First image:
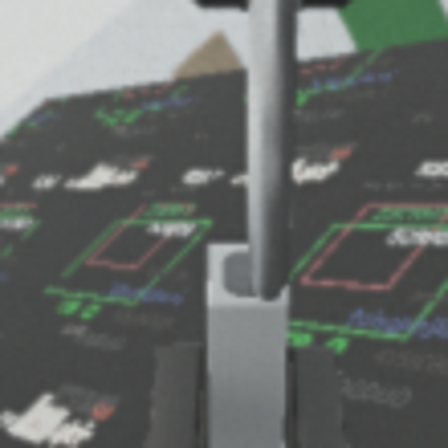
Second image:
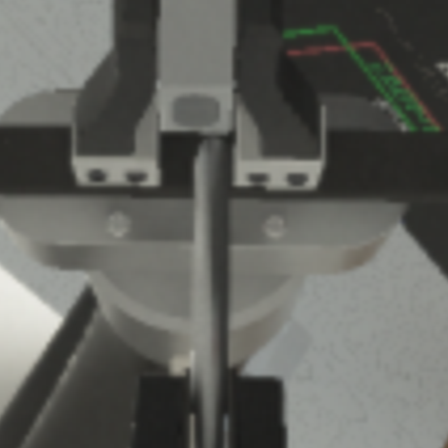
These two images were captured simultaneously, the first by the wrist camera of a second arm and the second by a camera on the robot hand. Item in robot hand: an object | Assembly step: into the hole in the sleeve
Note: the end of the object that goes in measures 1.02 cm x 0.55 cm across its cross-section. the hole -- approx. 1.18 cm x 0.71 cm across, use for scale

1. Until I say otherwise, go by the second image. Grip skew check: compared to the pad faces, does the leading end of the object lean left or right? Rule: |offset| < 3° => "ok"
ok
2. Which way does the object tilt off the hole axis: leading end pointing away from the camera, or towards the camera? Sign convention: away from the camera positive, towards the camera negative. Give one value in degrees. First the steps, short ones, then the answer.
If it were straight, the object would be seen about 67° from end-on
It's seen about 67° from end-on
Its rear end leans 67 - 67 = 0°
Answer: 0
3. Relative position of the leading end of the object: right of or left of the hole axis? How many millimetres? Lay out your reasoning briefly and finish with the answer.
Leading end at (213, 145), hole at (195, 111)
Gap along the axis ≈ 2.4 mm
Pushed straight in, it lands at (213, 131)
Its miss has a component of 18.8 px right
Scale that way ≈ 6.65 px/mm
Offset = 18.8 / 6.65 = 2.8 mm
Answer: Right, 2.8 mm
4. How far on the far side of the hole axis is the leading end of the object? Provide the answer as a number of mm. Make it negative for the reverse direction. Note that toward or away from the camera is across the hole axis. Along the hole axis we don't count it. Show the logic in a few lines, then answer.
The second image: leading end at (213, 145), hole at (195, 111)
The first image: leading end at (268, 288), hole at (247, 272)
Let g be the gap along the axis, d the offset away from the second image's camera, and s the offset to the right in the second image
s ≈ 2.8 mm
In the second image it looks 5.1 mm out along the axis: 0.91 g + 0.42 d = 5.1
In the first image it looks -2.0 mm out along the axis: 0.83 g - 0.56 d = -2.0
Solving: g = 2.3 mm, d = 7.1 mm
Answer: 7.1
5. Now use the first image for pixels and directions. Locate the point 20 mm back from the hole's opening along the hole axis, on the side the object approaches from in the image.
(247, 143)
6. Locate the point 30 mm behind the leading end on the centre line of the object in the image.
(272, 77)
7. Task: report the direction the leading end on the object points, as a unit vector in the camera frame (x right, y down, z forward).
[0.00, 0.82, 0.57]
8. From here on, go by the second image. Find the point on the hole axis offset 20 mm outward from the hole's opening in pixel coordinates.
(192, 240)
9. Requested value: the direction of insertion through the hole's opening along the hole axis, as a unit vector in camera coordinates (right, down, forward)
[0.02, -0.97, 0.25]
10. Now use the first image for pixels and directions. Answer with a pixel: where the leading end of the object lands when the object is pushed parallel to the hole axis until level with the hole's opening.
(268, 302)
